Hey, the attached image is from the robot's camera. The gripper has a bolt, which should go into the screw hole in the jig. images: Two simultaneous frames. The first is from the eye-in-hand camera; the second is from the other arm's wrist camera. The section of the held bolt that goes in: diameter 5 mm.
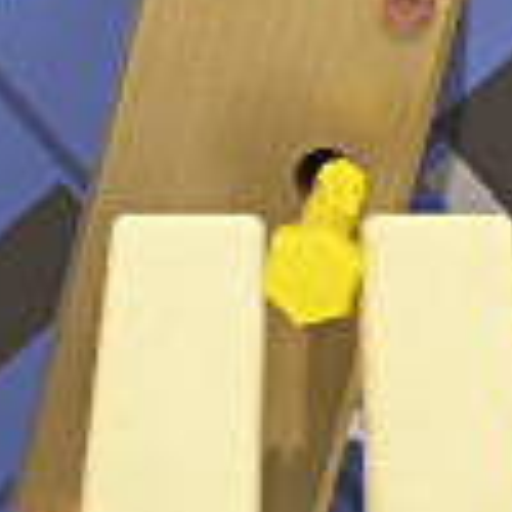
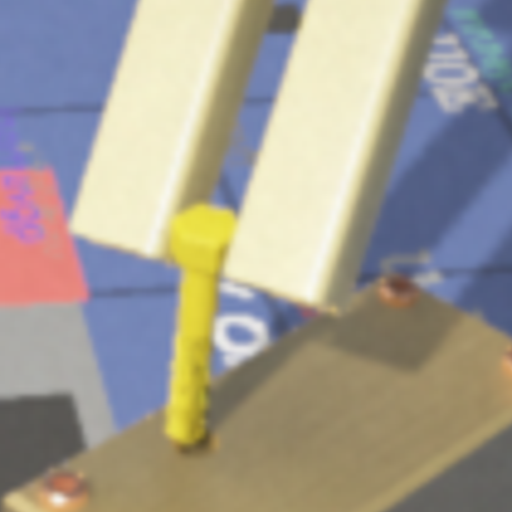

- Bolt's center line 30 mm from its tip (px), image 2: (206, 235)
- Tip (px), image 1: (340, 183)
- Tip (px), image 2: (185, 429)
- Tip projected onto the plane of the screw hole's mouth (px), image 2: (185, 436)
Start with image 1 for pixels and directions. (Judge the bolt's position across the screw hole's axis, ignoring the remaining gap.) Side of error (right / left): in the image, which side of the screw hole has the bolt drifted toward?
Right
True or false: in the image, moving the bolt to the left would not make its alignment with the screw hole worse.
True
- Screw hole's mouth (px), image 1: (324, 178)
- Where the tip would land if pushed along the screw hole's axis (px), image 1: (340, 181)
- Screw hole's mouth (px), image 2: (195, 441)
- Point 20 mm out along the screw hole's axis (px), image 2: (209, 316)
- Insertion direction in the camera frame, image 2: [-0.05, 0.73, 0.68]
